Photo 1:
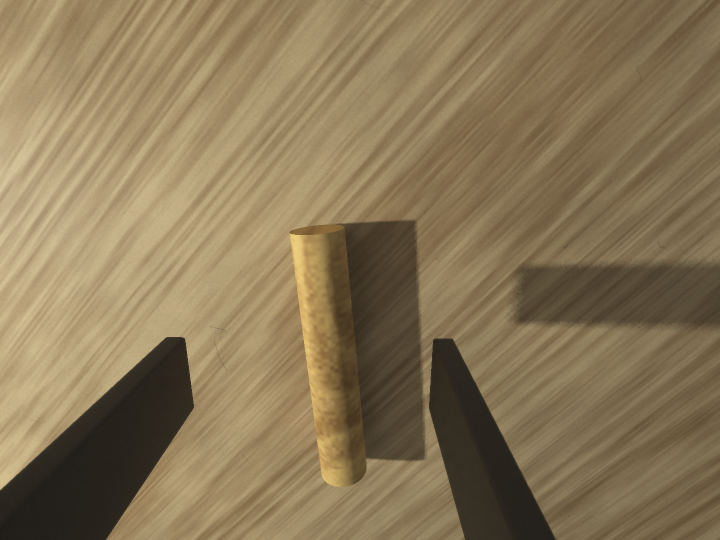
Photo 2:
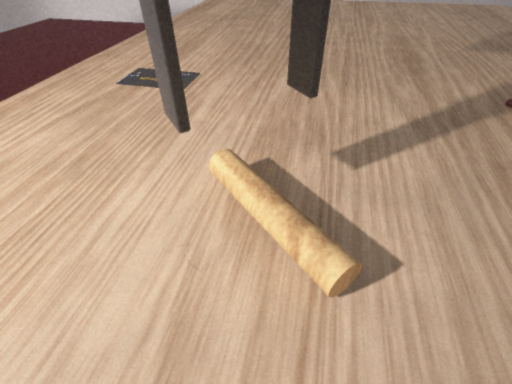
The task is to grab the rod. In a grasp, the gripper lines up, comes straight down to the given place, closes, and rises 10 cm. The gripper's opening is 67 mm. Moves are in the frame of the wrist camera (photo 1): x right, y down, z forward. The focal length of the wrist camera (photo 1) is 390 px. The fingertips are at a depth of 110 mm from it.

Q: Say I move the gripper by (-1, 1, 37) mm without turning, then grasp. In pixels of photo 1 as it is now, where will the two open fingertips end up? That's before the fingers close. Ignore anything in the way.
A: (232, 348) and (410, 349)

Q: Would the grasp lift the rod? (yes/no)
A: no
